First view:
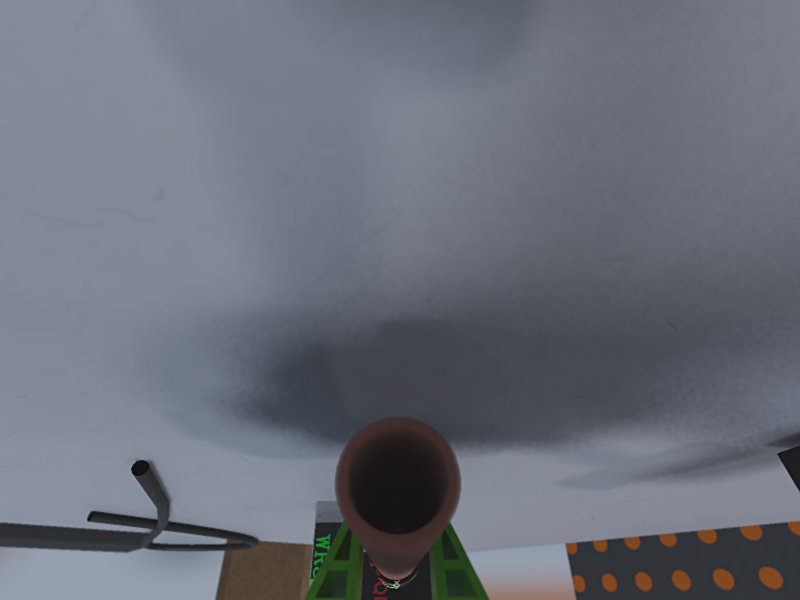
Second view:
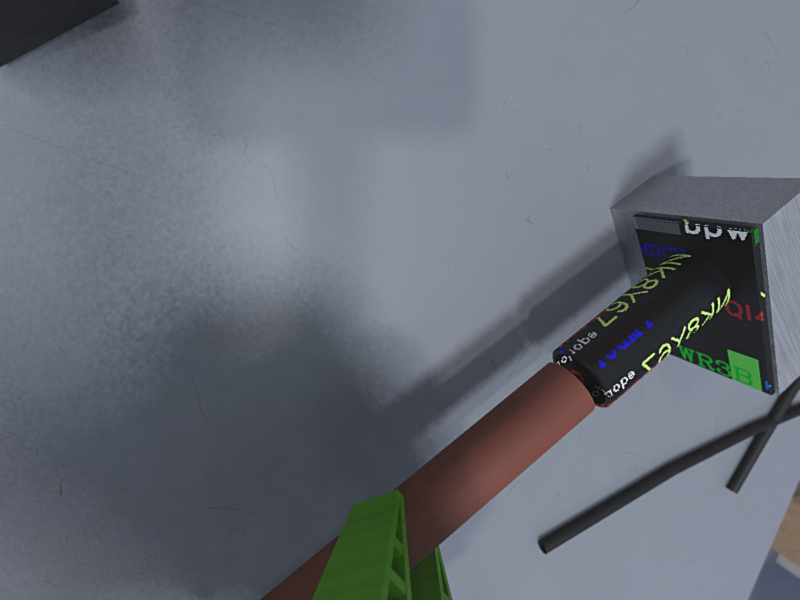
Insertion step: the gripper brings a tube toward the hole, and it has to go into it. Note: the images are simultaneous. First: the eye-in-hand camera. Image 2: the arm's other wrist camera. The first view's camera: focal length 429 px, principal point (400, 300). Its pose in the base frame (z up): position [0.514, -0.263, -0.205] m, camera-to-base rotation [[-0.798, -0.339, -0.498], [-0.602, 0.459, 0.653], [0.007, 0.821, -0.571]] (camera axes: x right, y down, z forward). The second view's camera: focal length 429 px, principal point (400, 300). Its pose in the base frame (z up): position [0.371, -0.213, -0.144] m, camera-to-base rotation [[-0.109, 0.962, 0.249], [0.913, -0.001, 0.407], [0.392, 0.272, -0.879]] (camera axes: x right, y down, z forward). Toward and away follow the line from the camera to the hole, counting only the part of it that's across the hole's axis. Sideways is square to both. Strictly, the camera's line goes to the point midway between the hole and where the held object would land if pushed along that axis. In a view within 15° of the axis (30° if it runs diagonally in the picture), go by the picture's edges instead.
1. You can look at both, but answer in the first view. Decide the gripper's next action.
It's lined up and straight, so push it straight in.
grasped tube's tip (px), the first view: (395, 552)
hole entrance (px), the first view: (395, 553)
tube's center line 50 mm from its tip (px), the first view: (396, 535)
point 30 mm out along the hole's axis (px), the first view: (395, 544)
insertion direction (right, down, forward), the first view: [-0.01, 0.57, 0.82]
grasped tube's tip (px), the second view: (569, 386)
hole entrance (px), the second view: (579, 378)
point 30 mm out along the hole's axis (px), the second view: (490, 453)
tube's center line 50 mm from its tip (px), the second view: (414, 517)
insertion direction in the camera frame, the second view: [0.80, -0.58, 0.18]
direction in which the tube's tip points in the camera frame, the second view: [0.80, -0.57, 0.18]
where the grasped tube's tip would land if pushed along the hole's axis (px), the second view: (579, 378)
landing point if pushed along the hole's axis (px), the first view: (395, 553)
